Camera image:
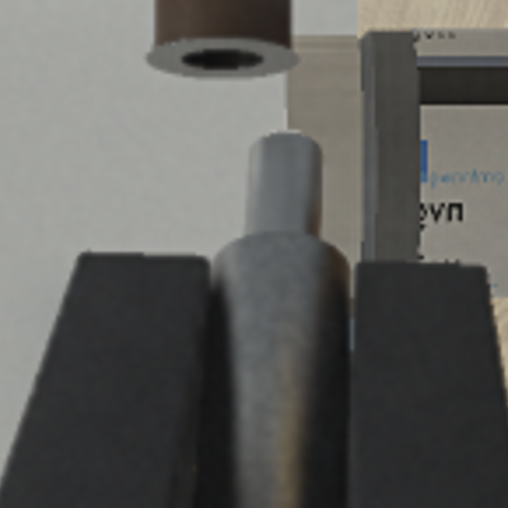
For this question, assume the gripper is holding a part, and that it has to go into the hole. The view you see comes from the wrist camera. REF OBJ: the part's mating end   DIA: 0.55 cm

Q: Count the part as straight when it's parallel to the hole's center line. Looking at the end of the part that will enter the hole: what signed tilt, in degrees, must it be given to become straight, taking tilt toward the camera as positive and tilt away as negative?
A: 25°
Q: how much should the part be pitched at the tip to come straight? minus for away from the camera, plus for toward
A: +25°
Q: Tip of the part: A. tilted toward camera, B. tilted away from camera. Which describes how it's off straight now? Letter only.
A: B
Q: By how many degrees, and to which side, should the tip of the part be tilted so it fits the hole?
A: 2° to the left
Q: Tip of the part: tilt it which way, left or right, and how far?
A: 2° to the left
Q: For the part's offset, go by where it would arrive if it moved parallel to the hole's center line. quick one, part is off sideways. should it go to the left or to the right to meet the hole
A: to the left
